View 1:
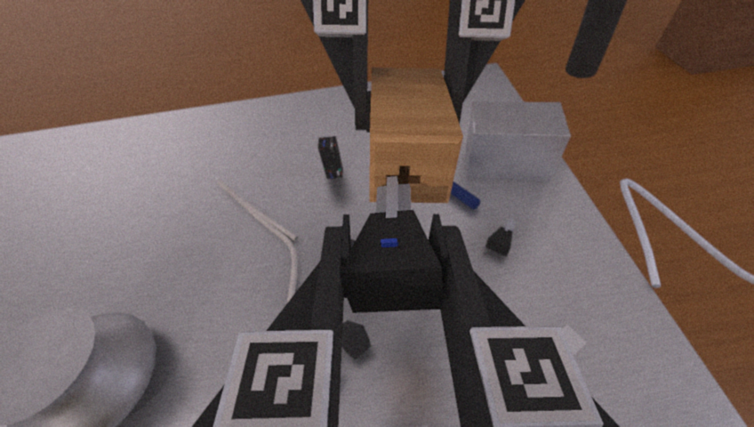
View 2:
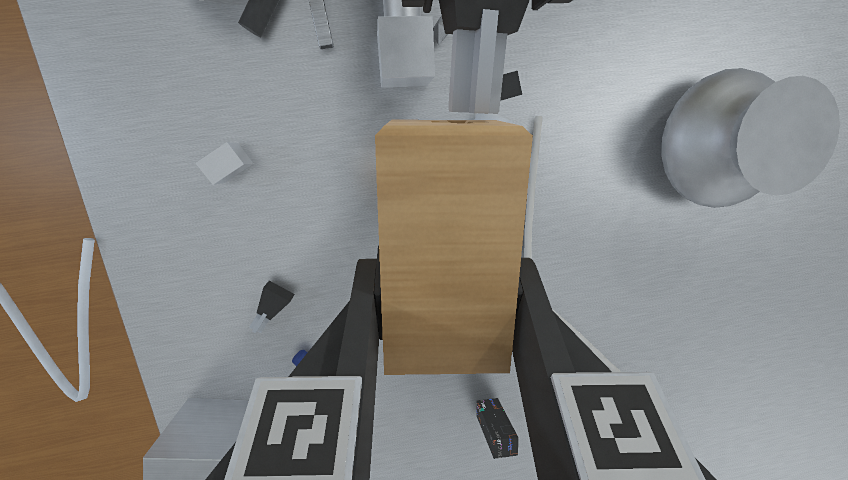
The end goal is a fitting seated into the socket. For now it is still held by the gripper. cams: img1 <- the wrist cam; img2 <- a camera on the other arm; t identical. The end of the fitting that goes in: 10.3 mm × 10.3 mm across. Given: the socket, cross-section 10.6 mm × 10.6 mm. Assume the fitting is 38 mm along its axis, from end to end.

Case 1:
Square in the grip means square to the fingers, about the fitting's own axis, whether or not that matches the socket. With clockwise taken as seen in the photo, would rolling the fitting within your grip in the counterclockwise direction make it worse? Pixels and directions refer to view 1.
Yes
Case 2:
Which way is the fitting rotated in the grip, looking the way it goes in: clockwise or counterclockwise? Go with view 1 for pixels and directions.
counterclockwise
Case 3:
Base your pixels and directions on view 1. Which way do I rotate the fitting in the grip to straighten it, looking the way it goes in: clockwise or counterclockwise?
clockwise
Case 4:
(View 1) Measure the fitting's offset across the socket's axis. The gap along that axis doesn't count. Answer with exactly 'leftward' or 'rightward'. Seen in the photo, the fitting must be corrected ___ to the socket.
rightward
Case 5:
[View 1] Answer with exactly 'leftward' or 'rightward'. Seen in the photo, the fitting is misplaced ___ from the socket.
leftward
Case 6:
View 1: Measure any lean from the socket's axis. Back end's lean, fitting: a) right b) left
b
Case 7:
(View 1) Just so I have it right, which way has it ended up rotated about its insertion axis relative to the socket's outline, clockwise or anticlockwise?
Anticlockwise
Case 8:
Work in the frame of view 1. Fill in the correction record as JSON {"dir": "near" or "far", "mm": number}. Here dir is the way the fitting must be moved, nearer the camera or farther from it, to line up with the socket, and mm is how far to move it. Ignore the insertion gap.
{"dir": "near", "mm": 1.6}
